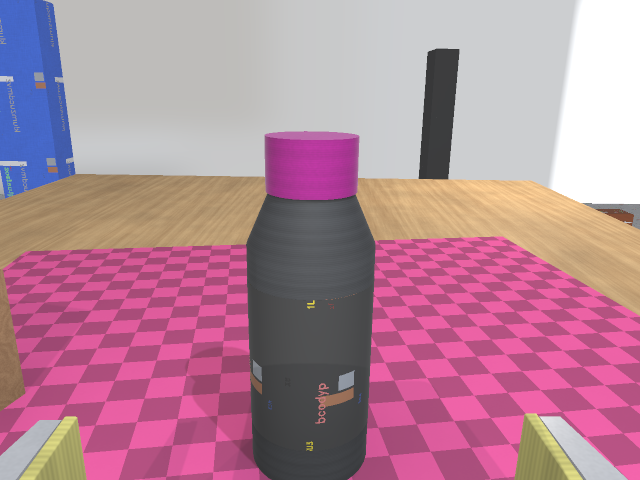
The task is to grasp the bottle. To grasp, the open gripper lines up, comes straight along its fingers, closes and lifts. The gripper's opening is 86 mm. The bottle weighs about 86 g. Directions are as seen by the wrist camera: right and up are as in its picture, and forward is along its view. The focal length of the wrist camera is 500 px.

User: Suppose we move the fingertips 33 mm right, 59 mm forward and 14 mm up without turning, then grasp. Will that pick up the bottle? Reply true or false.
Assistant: false
